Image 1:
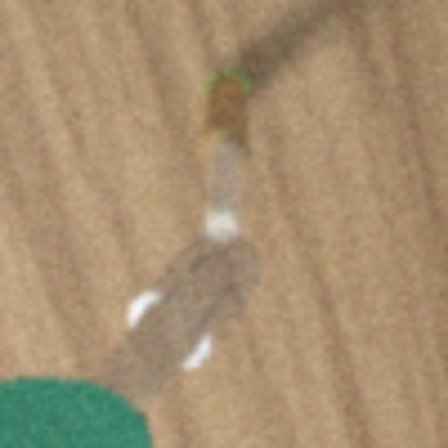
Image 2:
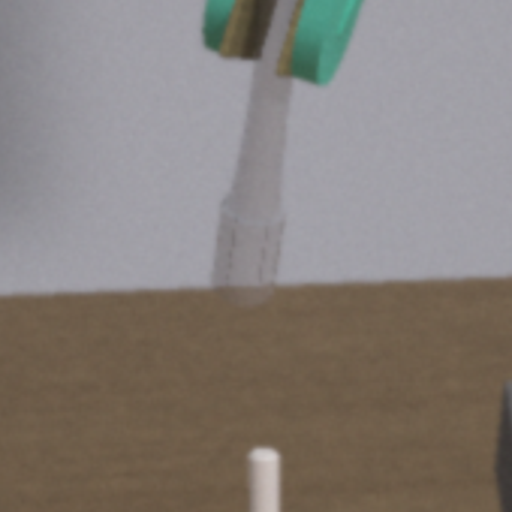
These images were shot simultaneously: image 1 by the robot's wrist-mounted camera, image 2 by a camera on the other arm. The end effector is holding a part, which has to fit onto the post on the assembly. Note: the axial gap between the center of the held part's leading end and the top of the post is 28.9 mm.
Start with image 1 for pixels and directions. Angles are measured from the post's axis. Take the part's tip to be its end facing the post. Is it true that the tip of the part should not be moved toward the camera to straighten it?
Yes
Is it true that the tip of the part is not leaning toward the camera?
No
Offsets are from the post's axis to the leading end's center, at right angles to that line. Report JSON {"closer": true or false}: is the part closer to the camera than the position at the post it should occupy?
{"closer": true}
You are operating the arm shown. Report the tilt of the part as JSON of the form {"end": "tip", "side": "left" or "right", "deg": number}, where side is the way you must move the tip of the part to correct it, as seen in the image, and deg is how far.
{"end": "tip", "side": "left", "deg": 21}
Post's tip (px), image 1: (222, 226)
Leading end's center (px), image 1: (222, 265)
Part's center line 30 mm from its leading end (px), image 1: (122, 388)
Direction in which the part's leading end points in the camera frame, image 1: [0.43, -0.52, 0.73]
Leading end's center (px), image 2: (242, 287)
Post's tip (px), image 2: (263, 452)
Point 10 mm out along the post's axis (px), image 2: (263, 396)
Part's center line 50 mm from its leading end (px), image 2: (280, 22)
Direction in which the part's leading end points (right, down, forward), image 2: [-0.13, 0.82, 0.55]
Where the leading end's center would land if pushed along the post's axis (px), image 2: (244, 450)
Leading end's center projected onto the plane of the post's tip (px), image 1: (224, 204)
